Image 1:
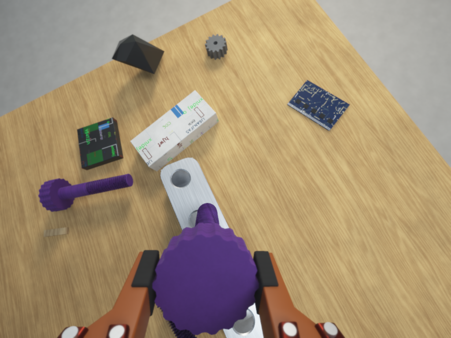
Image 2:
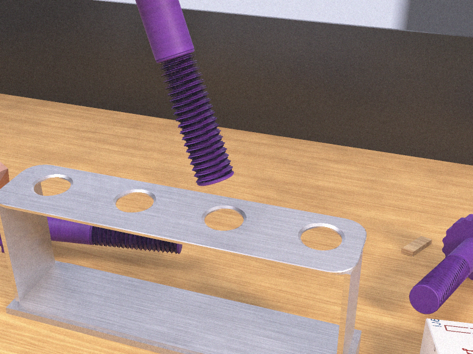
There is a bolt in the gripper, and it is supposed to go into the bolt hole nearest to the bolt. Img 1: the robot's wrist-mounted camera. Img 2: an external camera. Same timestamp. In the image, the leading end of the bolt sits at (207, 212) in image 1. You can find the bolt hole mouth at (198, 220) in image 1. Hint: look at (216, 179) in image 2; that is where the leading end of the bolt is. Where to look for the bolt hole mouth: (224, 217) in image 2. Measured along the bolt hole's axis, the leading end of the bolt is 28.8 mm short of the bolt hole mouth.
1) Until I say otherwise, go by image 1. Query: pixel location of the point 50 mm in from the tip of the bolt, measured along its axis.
(207, 229)

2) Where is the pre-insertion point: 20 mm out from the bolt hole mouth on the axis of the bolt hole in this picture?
(198, 217)

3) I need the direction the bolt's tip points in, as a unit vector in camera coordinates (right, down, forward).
[-0.07, -0.08, 0.99]

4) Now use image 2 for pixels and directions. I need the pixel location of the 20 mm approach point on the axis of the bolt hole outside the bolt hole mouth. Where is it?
(223, 185)

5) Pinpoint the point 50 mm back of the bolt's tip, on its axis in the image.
(184, 82)

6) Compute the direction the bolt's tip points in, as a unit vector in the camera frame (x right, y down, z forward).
[0.30, 0.93, 0.20]

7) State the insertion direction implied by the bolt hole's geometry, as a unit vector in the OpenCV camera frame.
[0.01, 0.86, 0.51]

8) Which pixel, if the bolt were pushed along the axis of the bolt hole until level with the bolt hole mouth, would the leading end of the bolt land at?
(217, 227)

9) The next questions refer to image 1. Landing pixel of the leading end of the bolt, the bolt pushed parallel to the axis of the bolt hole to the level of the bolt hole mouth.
(206, 217)

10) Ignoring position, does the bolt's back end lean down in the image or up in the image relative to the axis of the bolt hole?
Down

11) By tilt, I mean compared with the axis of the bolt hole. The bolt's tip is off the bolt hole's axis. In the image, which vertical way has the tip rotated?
Up

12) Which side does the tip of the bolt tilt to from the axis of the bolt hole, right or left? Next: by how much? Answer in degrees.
Right, 0.5 degrees

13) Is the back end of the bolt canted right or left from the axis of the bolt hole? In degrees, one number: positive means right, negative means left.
-0.5

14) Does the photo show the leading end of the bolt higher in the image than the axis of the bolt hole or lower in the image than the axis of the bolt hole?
Higher
